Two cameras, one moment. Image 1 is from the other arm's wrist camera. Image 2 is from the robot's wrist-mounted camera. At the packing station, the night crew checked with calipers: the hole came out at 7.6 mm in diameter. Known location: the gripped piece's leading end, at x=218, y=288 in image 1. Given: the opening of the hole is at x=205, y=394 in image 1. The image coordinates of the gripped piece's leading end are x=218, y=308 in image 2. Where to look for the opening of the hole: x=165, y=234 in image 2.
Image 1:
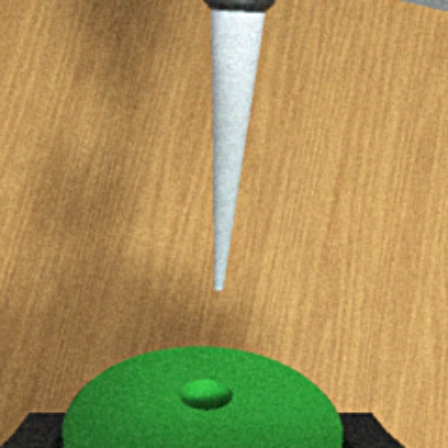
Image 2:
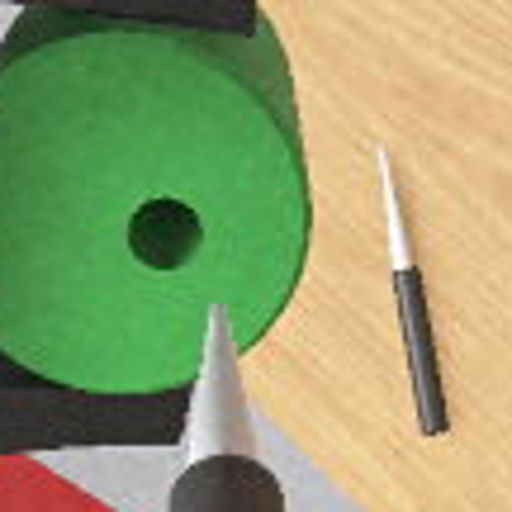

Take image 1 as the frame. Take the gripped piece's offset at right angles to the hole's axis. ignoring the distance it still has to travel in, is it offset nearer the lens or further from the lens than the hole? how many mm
further from the lens, 5.7 mm
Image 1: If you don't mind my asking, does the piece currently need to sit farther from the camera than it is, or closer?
closer
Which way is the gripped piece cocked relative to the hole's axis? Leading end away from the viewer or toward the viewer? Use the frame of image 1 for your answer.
toward
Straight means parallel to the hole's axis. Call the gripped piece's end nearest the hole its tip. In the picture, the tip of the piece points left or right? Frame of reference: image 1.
left
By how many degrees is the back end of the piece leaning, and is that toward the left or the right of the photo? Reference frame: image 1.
2°, toward the right.
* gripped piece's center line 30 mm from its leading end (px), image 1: x=234, y=63
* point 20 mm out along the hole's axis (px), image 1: x=208, y=264
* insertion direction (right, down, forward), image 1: [0.00, 0.90, 0.44]
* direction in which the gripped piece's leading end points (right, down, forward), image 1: [-0.04, 0.91, 0.42]
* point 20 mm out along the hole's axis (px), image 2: x=157, y=304
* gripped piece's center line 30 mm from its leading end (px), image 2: x=224, y=461
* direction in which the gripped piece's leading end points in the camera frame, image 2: [-0.03, -0.37, 0.93]
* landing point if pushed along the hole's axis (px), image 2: x=218, y=259
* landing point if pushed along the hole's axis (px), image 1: x=216, y=372
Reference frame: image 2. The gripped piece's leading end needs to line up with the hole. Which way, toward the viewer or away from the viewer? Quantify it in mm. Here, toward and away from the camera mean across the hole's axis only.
toward, 2.3 mm
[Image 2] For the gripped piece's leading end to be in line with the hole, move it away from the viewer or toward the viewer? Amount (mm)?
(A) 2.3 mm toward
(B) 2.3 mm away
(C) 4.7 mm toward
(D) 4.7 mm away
A
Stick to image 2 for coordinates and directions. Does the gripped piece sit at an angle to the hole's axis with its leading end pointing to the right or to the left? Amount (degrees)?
left, 1°
